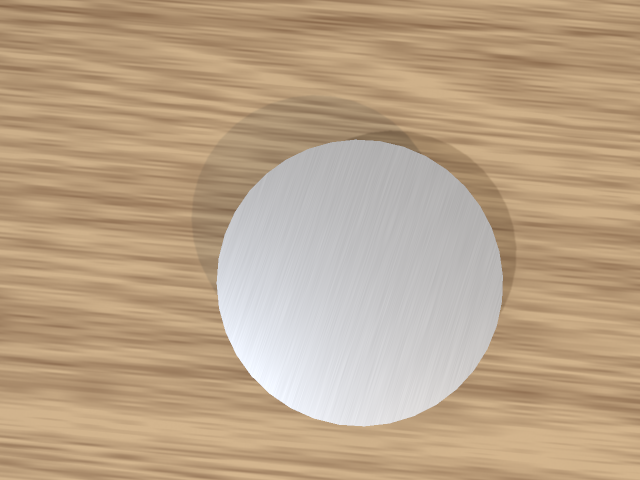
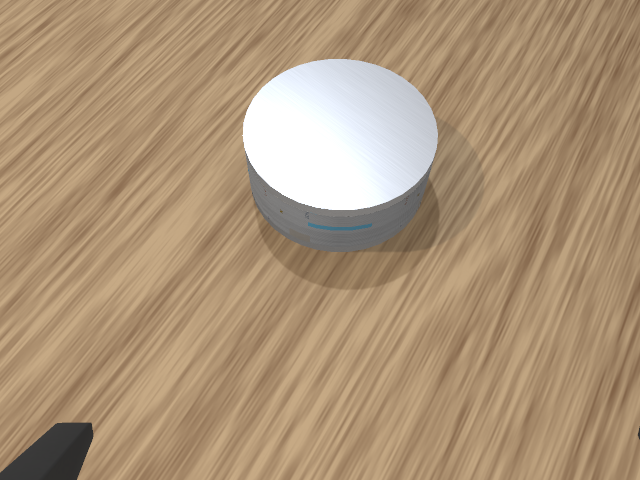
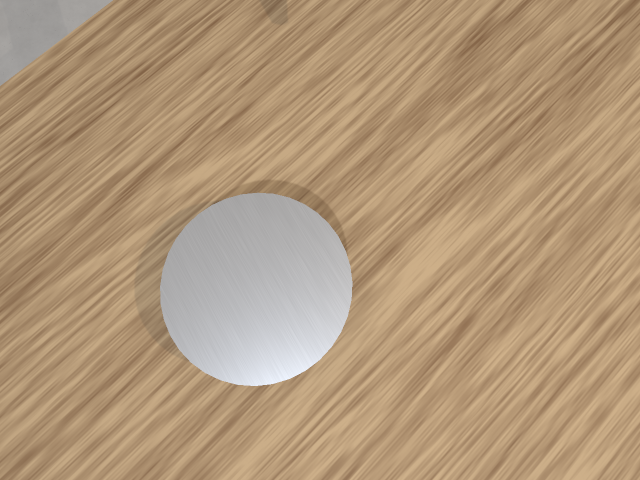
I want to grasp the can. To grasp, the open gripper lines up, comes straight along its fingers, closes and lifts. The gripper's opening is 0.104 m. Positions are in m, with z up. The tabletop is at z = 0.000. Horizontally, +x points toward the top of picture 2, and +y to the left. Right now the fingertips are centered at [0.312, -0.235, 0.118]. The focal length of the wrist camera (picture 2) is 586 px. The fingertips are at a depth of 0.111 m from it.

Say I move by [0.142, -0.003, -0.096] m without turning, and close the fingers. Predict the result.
It's held firmly, and lifts cleanly.
